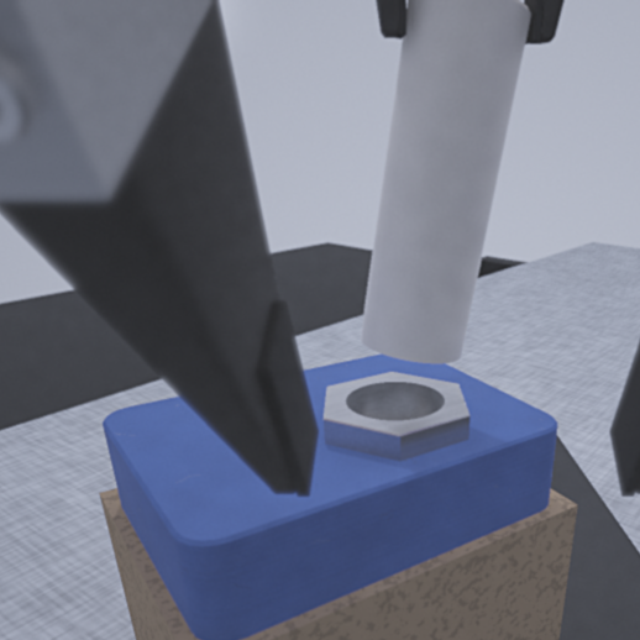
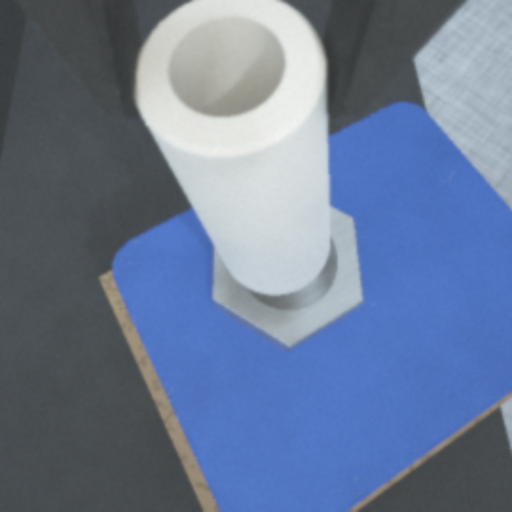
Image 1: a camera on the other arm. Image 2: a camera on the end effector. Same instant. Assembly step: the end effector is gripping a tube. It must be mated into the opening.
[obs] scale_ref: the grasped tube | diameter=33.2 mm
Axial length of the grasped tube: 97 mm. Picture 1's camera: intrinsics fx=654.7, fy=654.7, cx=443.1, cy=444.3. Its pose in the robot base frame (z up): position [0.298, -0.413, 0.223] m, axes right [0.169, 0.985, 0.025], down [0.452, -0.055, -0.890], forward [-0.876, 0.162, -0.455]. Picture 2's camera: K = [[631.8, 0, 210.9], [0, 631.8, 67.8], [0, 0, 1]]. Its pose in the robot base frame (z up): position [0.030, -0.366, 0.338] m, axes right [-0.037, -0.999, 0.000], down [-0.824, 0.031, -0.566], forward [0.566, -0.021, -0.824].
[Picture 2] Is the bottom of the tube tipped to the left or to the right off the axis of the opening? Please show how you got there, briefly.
Bottom at [274, 237]
50 mm back along its center line: [256, 172]
If it were straight, that would be at [291, 163]
The difference has a component of 31.6 px to the left
At about 4.32 px/mm, that's 31.6 / 4.32 = 7.3 mm
Its top leans asin(7.3 / 50) = 8° that way, so its bottom points to the right
Final answer: right

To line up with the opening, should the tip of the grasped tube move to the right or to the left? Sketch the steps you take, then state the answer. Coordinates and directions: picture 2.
Bottom at [274, 237], opening at [285, 256]
Gap along the axis ≈ 18.6 mm
Pushed straight in, it lands at [269, 257]
Its miss has a component of 15.8 px to the left
Scale that way ≈ 3.15 px/mm
Offset = 15.8 / 3.15 = 5.0 mm
Final answer: right

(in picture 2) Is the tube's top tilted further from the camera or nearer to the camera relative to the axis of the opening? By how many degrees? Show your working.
Bottom at [274, 237]
50 mm back along its center line: [256, 172]
If it were straight, that would be at [291, 163]
The difference has a component of 17.2 px nearer to the camera
At about 3.88 px/mm, that's 17.2 / 3.88 = 4.4 mm
Its top leans asin(4.4 / 50) = 5° that way, so its bottom points further from the camera
Final answer: nearer, 5°

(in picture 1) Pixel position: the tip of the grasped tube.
[411, 346]

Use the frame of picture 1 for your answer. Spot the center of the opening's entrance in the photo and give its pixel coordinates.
[395, 399]

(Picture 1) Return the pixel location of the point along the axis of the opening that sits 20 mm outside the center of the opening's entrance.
[394, 342]

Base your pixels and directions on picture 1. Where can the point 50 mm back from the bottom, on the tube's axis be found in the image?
[439, 184]

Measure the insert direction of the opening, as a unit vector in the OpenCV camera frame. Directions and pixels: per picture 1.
[-0.02, 0.89, 0.45]

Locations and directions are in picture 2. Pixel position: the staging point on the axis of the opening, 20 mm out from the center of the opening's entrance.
[292, 235]

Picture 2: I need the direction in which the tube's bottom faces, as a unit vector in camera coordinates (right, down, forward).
[0.17, 0.53, 0.83]

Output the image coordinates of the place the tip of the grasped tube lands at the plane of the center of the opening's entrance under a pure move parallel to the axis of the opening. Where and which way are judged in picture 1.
[411, 399]
